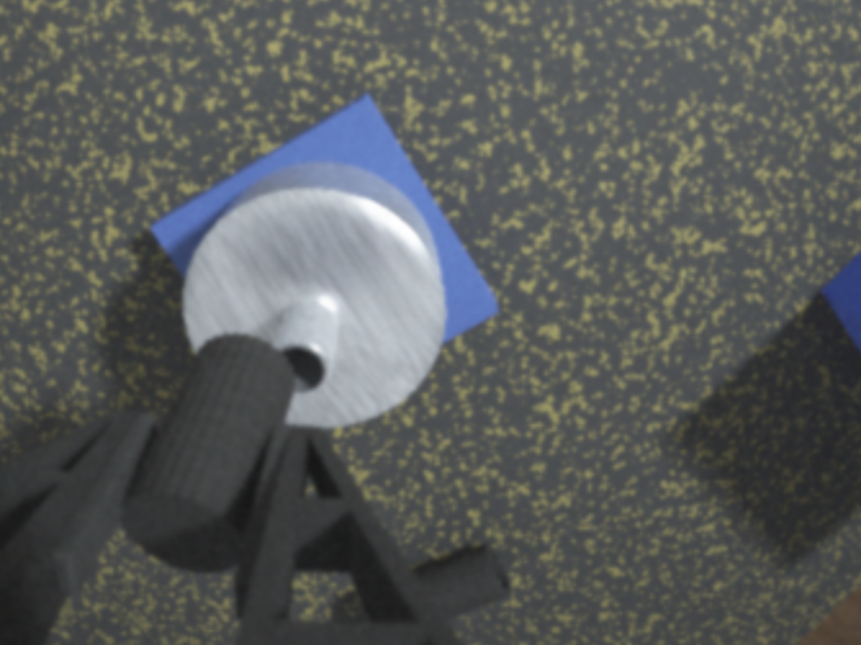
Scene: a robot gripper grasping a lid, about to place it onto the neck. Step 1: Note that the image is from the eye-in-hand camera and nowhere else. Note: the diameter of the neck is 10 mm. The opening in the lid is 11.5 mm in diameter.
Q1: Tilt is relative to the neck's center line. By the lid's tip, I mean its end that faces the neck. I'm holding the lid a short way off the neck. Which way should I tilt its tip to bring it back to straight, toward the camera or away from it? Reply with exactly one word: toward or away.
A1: away
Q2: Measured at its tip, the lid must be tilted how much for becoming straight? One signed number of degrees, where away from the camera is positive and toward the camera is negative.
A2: +13°
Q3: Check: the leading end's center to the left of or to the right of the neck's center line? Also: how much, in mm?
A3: Left, 7.5 mm
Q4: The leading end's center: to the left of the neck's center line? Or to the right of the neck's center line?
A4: Left
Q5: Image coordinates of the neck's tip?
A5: (298,370)
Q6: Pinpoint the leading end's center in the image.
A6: (244,373)
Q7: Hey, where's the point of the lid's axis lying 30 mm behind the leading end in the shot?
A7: (185,524)
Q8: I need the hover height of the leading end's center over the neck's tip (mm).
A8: 5.6 mm
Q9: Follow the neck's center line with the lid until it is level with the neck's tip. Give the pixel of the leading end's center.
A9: (251,357)
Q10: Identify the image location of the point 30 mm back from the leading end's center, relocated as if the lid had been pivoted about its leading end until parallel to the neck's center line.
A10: (199,487)
